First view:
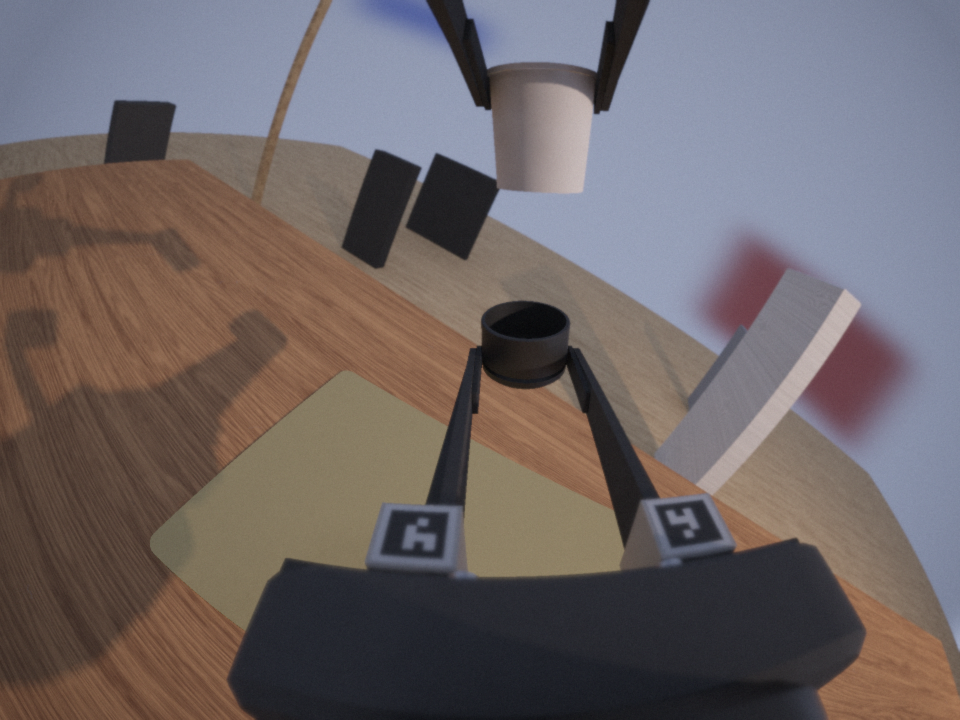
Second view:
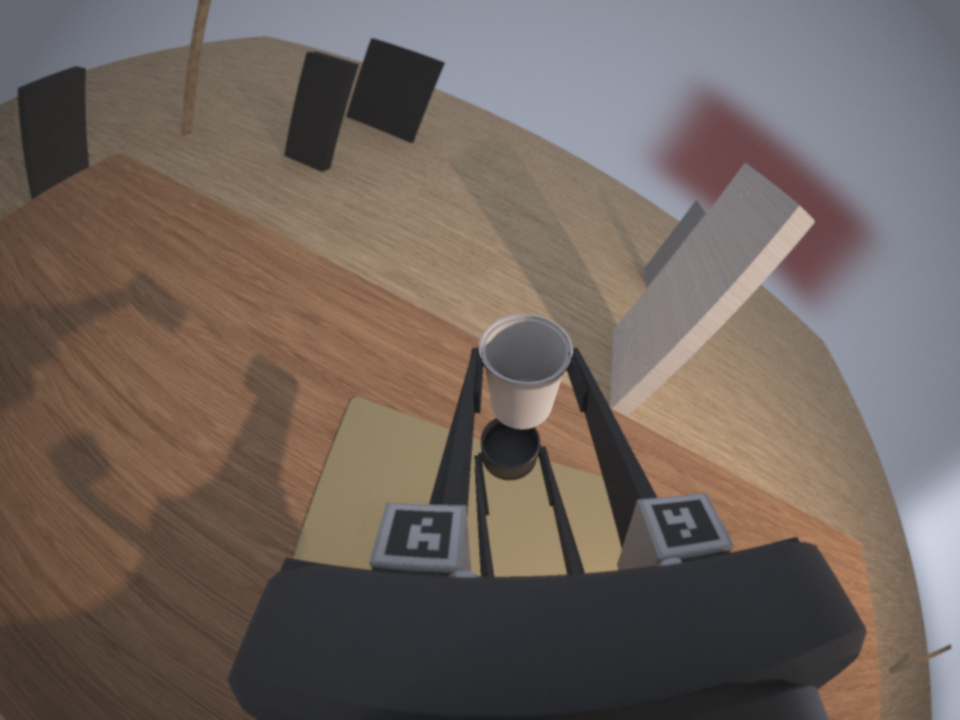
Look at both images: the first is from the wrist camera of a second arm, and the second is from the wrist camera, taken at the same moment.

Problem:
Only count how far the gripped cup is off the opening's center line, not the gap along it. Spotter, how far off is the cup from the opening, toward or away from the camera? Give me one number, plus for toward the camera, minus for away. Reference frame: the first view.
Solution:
+5.3 mm
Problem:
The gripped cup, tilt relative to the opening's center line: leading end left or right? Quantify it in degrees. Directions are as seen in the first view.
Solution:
0 degrees
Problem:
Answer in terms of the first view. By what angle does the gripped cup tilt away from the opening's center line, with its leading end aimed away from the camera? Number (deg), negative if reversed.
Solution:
-3
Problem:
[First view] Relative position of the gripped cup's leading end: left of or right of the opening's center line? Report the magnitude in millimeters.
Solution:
3.6 mm right
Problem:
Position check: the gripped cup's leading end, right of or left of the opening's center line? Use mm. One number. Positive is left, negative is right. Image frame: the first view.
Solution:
-3.6
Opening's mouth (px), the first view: (525, 318)
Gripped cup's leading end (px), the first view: (539, 188)
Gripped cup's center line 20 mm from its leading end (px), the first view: (541, 132)
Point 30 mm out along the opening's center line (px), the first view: (528, 248)
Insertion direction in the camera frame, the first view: [0.00, 0.85, 0.53]
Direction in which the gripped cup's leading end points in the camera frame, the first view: [-0.01, 0.87, 0.49]
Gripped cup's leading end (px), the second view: (521, 402)
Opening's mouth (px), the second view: (510, 440)
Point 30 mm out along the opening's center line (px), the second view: (511, 417)
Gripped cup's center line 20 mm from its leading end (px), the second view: (523, 377)
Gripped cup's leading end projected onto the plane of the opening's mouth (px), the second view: (516, 448)
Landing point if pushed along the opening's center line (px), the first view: (534, 324)
